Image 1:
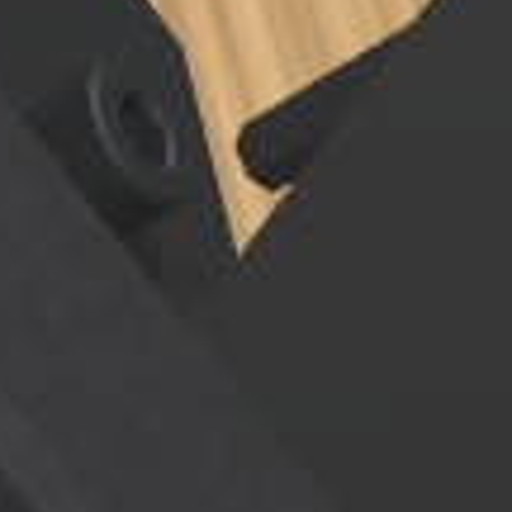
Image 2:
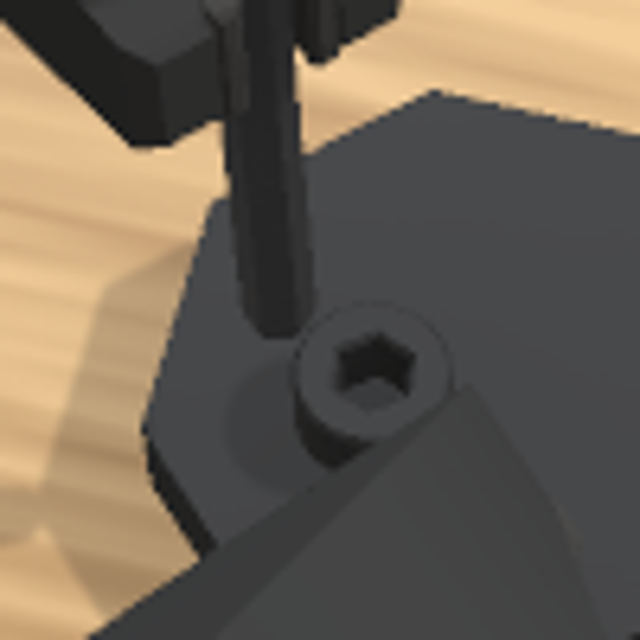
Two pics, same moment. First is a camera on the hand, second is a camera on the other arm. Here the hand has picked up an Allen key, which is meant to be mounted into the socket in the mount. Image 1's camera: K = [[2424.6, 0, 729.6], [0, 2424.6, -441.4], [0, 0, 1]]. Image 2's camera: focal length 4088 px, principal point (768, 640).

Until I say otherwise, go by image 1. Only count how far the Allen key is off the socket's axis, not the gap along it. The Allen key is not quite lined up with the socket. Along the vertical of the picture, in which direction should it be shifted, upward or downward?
Upward
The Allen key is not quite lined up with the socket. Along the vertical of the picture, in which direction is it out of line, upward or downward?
Downward
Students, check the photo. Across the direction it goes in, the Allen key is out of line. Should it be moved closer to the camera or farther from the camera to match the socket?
Farther
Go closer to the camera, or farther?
Farther.
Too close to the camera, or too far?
Too close.
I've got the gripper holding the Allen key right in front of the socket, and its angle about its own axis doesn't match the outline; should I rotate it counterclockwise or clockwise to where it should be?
Rotate it 19.3° counterclockwise.
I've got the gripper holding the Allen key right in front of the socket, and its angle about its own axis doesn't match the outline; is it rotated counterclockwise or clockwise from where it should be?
It's rotated 19.3° clockwise from where it should be.
